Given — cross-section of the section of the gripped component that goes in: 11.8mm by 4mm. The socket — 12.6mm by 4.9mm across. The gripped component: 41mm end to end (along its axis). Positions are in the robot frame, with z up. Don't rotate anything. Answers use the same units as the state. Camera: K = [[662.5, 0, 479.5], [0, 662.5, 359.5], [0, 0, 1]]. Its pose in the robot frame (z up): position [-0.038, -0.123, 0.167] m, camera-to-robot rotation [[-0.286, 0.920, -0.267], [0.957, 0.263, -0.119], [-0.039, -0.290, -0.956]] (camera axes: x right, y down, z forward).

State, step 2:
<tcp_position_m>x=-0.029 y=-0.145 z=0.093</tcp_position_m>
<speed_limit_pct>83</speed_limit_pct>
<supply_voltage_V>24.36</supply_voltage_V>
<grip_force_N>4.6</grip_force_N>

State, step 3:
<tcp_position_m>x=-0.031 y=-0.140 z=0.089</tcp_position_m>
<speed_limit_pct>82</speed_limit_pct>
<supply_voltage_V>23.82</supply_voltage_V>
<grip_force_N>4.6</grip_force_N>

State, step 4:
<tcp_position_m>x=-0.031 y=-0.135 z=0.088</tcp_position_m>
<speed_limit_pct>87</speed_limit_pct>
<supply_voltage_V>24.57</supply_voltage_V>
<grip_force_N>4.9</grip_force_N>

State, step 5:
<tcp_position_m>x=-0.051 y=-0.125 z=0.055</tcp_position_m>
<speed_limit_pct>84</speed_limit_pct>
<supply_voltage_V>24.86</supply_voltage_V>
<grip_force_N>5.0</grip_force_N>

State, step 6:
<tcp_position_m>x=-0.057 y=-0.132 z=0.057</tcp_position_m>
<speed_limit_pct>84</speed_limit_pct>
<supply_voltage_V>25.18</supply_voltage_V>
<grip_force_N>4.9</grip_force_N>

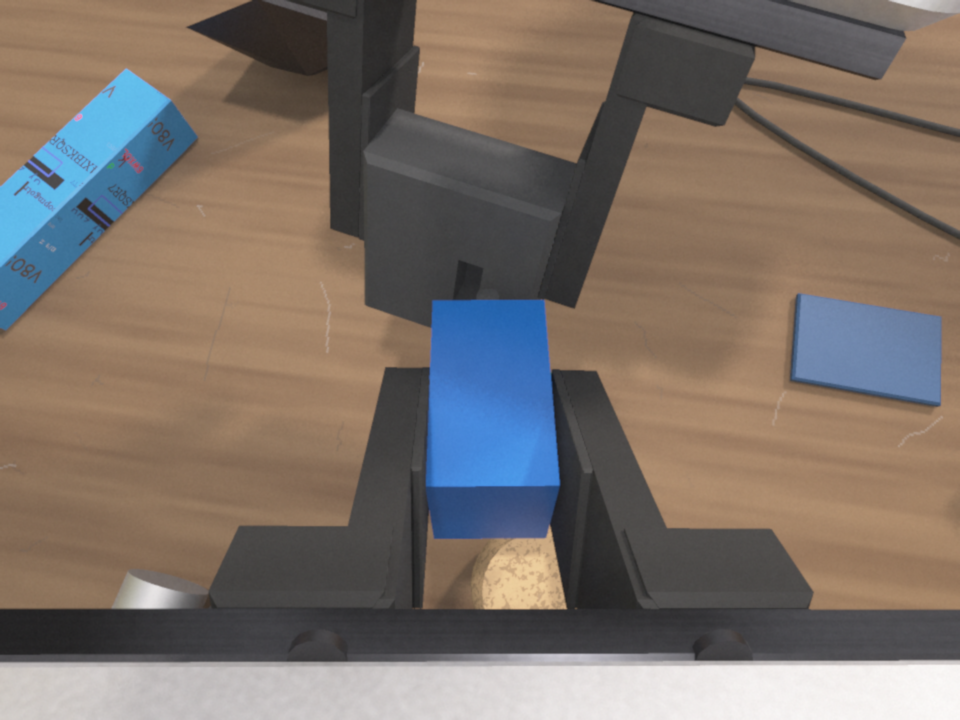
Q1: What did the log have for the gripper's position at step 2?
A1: x=-0.029 y=-0.145 z=0.093

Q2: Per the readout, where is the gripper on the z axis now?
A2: 0.057 m
